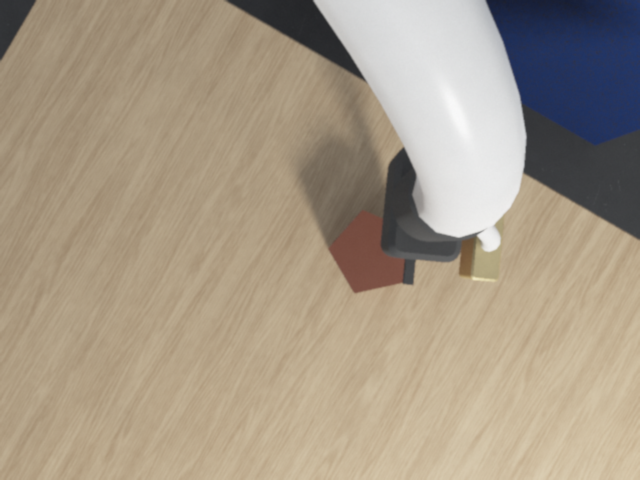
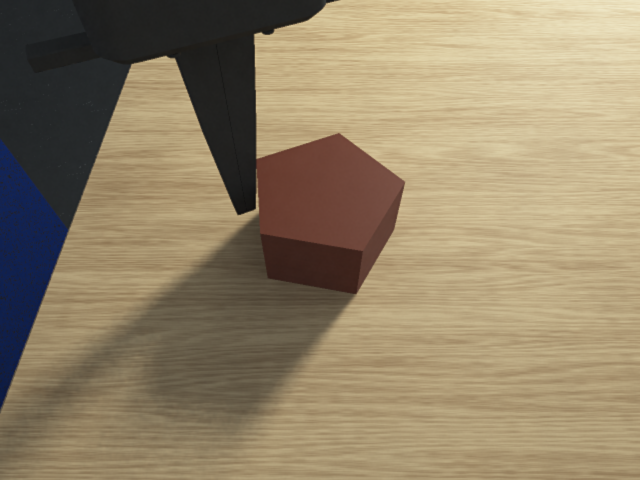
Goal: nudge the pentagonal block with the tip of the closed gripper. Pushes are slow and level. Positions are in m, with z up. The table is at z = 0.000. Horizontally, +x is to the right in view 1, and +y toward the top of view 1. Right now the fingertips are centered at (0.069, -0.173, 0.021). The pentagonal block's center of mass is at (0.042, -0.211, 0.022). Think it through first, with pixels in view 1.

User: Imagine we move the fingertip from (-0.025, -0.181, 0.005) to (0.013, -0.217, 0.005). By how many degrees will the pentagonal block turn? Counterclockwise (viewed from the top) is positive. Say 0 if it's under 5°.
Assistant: Center of mass: (370, 252)
Path: (304, 223) to (341, 258)
Looking along the push, its line passes 0.024 m right of the center of mass.
Pushing on the right turns it counterclockwise.
Answer: 21
